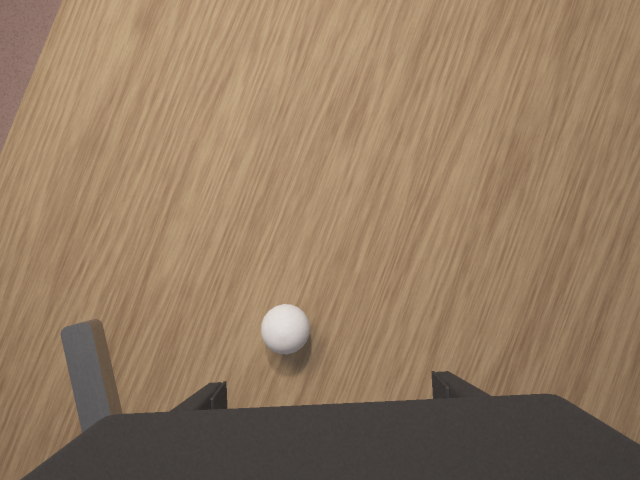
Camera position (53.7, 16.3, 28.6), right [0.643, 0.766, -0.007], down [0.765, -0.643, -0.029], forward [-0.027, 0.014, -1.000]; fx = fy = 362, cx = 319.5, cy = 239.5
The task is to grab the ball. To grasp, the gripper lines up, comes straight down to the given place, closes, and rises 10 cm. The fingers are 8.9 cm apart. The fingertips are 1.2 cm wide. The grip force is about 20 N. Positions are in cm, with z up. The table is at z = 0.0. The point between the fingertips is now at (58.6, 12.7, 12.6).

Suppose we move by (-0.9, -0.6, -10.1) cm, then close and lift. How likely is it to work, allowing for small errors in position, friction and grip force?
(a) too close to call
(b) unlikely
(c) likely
a
